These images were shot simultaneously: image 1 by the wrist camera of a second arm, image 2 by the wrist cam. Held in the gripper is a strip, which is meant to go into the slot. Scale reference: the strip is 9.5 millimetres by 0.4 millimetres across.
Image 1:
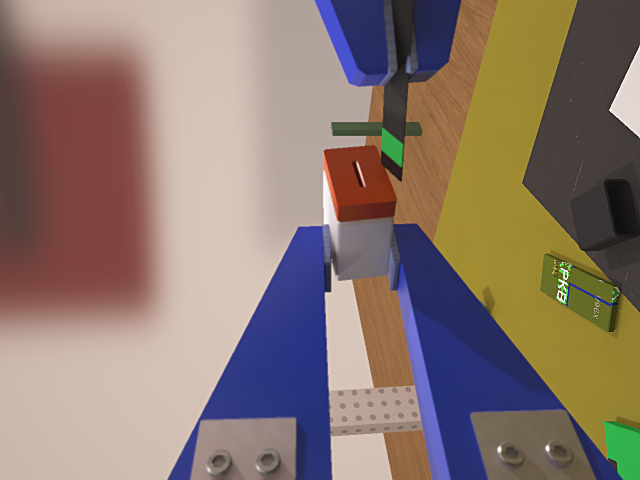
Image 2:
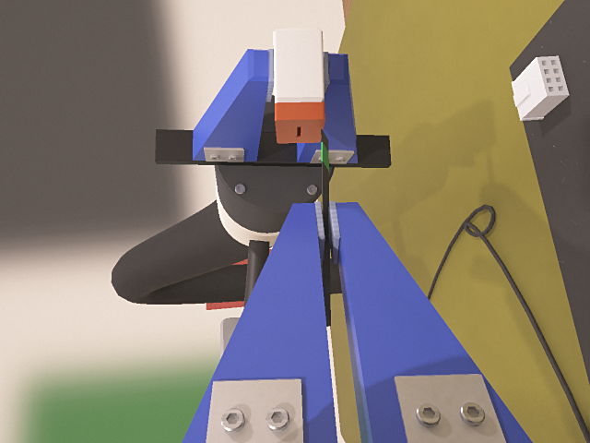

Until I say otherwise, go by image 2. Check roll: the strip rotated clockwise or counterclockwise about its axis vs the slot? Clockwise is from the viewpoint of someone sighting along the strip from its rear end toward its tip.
Counterclockwise
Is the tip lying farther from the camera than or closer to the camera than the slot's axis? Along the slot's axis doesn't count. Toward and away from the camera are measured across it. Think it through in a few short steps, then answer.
Image 2: tip at (324, 135), slot at (299, 132)
Image 1: tip at (391, 172), slot at (358, 173)
Let g be the gap along the axis, d the offset away from image 2's camera, and s the offset to the right in image 2
s ≈ 7.8 mm
In image 2 it looks 1.1 mm out along the axis: 0.95 g + 0.3 d - 0.01 s = 1.1
In image 1 it looks 0.7 mm out along the axis: 0.8 g - 0.57 d + 0.17 s = 0.7
Solving: g = 0.6 mm, d = 2.0 mm
Answer: Farther
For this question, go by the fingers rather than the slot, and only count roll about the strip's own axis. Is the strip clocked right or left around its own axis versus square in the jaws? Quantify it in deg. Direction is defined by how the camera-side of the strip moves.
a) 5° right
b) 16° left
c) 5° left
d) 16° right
b
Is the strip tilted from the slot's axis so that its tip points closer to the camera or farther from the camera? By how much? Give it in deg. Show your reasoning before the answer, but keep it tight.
If it were straight, the strip would be seen about 73° from end-on
It's seen about 68° from end-on
Its rear end leans 73 - 68 = 5° closer to the camera, so its tip points farther from the camera
Answer: Farther, 5°
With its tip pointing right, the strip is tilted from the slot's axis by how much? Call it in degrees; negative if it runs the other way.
1
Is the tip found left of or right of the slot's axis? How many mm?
Right, 7.8 mm
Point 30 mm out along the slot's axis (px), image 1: (365, 55)
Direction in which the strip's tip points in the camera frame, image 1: [0.04, 0.77, 0.64]
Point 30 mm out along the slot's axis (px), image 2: (301, 230)
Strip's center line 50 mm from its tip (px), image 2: (326, 300)
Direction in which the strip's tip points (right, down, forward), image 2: [0.00, -0.98, 0.20]
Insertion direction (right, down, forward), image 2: [-0.02, -0.99, 0.11]
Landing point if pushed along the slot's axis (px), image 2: (324, 133)
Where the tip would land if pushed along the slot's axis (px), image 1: (390, 174)
